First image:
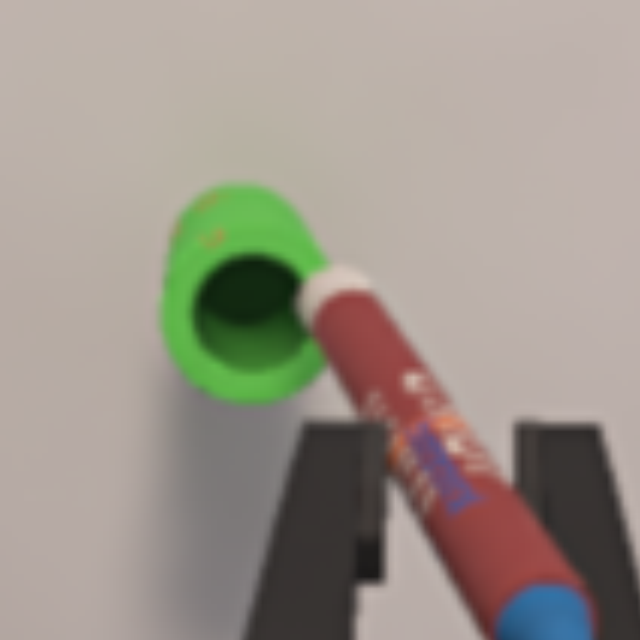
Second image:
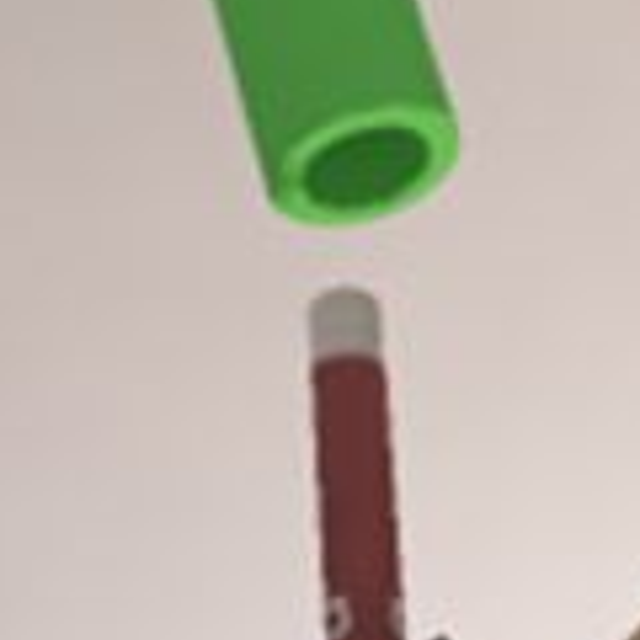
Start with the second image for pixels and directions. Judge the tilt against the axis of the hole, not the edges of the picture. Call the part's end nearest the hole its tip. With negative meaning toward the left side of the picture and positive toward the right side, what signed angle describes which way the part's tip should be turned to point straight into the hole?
-11°
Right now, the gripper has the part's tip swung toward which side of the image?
Right
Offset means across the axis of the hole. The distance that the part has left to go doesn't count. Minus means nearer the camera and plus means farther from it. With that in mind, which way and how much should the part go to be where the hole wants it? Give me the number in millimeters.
-6.9 mm
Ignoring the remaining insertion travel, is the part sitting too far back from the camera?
Yes.
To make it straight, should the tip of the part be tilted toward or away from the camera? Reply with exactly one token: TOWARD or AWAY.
TOWARD
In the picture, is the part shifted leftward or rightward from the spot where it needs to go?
It's shifted leftward.
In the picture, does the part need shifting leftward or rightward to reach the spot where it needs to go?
It needs shifting rightward.
